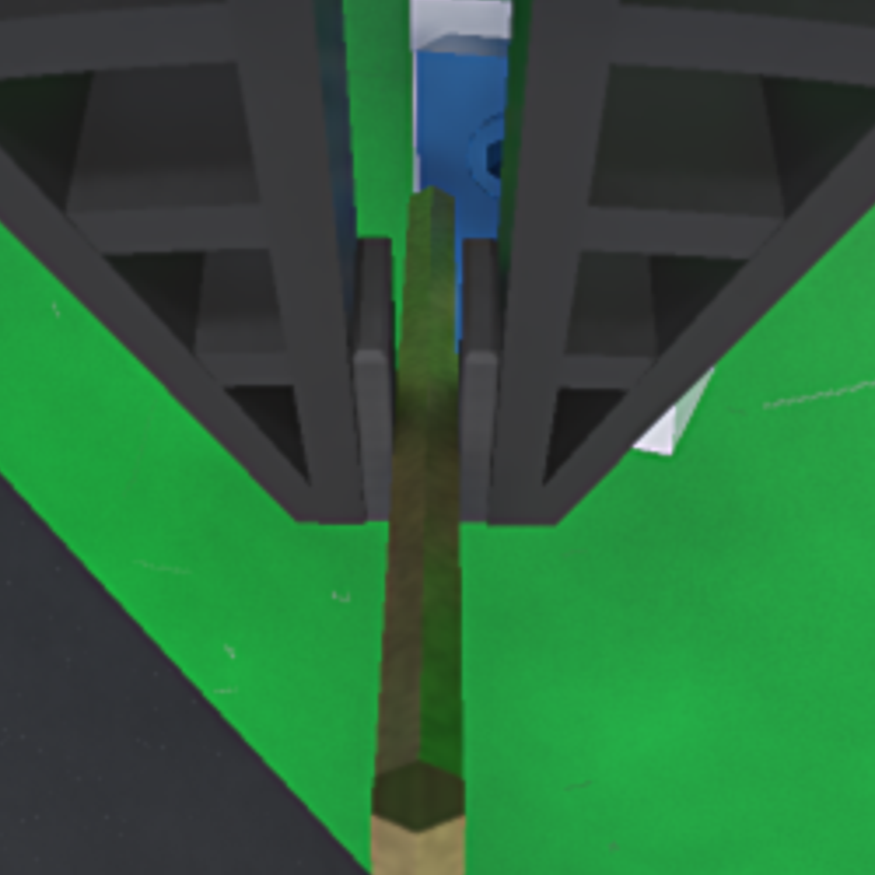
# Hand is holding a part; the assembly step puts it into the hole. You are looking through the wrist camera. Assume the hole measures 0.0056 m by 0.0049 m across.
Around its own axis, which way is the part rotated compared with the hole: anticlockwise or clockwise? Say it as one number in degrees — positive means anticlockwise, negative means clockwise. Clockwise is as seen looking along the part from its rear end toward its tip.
-1

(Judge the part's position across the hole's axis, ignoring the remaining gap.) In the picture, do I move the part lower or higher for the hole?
Move it higher in the picture.

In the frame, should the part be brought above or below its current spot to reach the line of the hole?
Above

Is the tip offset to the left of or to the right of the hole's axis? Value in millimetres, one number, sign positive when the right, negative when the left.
-4.2

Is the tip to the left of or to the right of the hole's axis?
Left

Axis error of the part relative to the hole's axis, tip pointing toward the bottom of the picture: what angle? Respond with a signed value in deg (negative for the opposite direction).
-1

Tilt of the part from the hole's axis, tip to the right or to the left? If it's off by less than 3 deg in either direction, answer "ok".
Left

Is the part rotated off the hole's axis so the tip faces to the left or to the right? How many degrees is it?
Left, 21 deg
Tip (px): [431, 207]
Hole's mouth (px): [508, 161]
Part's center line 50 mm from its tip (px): [426, 463]
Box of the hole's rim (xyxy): [486, 137, 531, 185]
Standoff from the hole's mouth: 10.8 mm
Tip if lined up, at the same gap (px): [473, 191]
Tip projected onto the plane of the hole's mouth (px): [469, 176]
